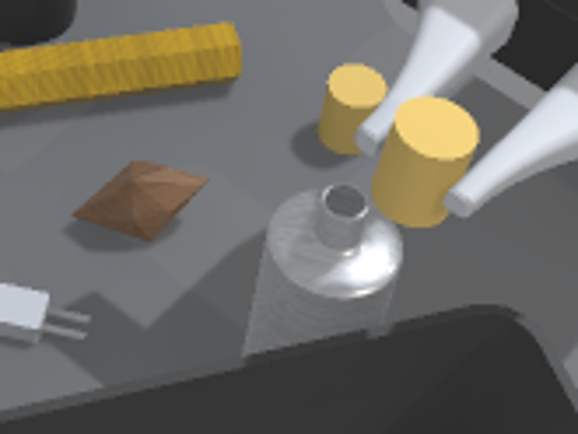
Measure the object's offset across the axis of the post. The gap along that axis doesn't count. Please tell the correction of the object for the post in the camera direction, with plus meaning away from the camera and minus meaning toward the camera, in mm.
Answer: +4.8 mm
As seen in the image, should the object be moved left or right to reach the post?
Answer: Left
